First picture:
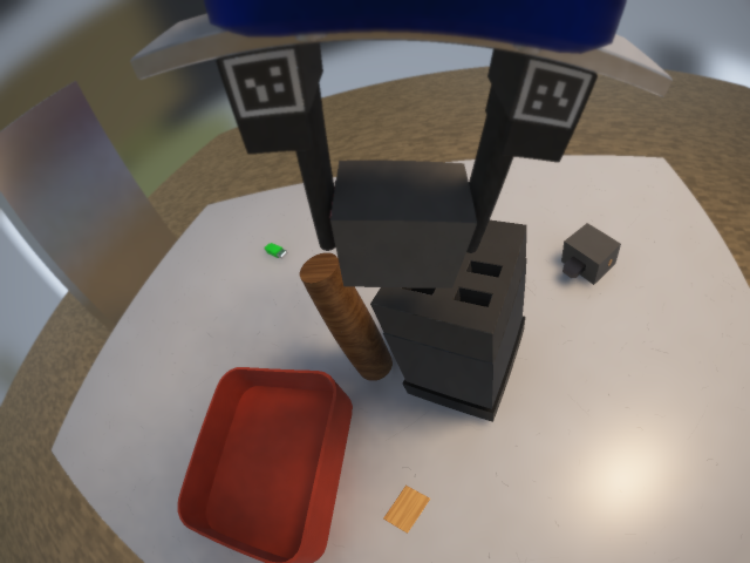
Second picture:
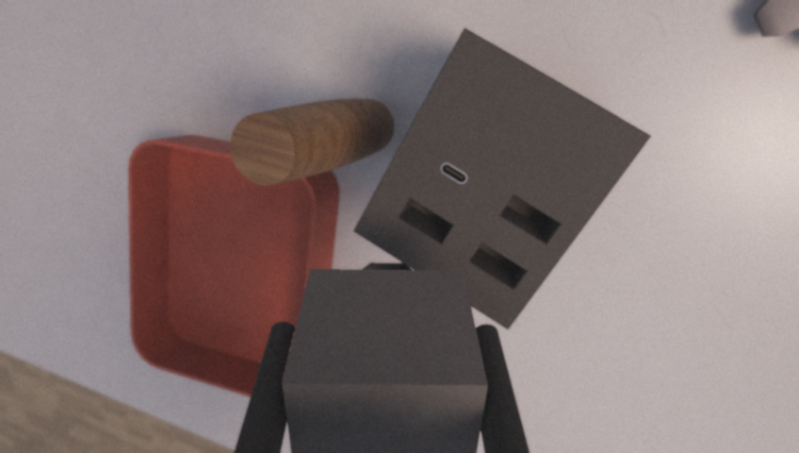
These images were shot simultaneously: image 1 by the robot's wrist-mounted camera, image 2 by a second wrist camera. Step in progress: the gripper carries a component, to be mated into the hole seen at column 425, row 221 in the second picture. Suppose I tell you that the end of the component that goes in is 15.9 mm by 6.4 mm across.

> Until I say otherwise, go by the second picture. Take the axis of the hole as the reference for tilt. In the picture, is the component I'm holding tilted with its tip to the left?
Yes

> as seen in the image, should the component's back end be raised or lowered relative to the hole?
it should be raised.

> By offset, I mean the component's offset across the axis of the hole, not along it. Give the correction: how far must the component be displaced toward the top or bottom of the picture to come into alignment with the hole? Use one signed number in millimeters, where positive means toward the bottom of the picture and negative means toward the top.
-11.7 mm

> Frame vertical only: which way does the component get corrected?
Toward the top

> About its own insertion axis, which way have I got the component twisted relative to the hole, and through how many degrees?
Counterclockwise, through 25.8 degrees.

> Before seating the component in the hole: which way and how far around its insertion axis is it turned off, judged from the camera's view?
counterclockwise 25.8°

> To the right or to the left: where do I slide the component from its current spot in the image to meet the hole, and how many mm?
To the right, 8.6 mm
